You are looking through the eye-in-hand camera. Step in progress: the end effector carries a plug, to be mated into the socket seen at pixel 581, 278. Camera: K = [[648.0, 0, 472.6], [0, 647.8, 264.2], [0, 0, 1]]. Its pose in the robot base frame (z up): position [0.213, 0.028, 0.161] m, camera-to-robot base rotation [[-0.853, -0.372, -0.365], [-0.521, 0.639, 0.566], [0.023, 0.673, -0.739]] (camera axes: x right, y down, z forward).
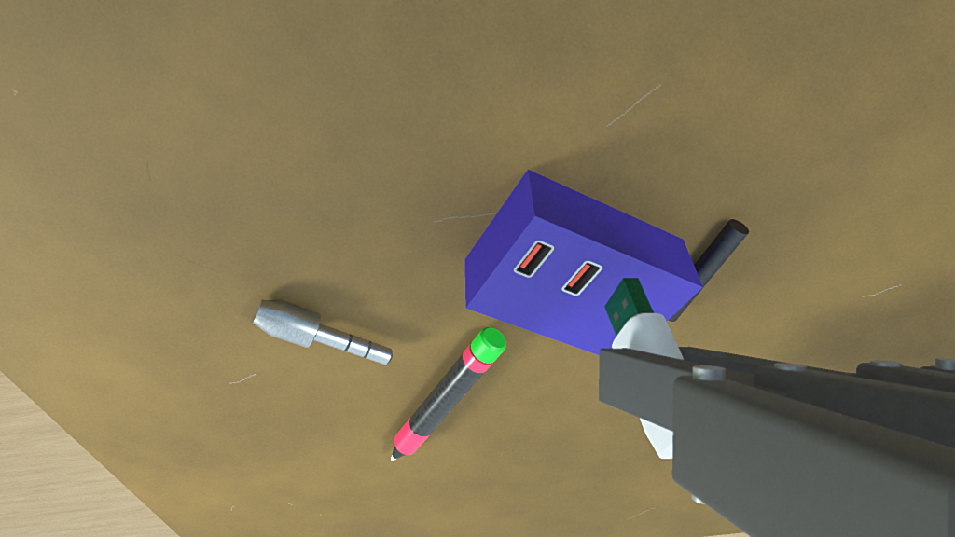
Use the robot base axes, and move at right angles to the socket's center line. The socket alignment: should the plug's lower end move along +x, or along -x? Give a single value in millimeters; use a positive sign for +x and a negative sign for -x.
-4.0

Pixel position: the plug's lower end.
(620, 292)

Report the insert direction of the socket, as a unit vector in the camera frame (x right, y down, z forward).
[-0.02, -0.67, 0.74]

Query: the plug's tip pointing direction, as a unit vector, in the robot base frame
[0.22, -0.03, -0.98]

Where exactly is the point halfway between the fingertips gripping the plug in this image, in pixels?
(646, 373)

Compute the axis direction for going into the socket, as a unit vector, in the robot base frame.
[0.00, 0.00, -1.00]

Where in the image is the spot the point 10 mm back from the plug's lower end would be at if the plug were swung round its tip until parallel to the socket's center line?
(628, 320)

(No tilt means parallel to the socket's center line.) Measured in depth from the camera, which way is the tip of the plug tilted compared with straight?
Toward the camera

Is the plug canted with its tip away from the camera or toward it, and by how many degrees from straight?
Tip toward the camera, 11°

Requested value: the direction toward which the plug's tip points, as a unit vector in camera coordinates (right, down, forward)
[-0.19, -0.76, 0.62]

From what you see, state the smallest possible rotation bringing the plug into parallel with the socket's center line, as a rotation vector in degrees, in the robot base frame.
[2, 13, 0]

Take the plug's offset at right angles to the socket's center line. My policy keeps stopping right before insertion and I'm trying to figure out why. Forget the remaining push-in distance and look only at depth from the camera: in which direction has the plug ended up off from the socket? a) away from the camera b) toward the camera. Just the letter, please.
b

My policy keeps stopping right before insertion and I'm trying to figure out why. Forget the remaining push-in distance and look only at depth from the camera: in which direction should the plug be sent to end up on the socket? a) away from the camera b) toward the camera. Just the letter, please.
a

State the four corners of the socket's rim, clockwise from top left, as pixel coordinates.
(587, 261), (600, 267), (576, 294), (563, 289)

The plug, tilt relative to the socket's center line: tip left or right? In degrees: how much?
7° left

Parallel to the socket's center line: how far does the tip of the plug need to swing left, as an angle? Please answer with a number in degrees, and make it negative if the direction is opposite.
-7

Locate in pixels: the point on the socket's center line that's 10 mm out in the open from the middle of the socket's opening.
(586, 302)

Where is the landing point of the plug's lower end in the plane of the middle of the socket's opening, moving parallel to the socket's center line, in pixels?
(605, 237)

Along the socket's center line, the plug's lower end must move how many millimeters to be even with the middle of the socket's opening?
21.8 mm

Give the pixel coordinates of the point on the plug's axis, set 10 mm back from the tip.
(634, 323)

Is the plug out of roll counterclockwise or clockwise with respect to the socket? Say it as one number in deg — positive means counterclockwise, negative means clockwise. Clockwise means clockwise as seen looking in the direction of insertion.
14

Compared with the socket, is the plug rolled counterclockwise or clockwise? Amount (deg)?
14° counterclockwise
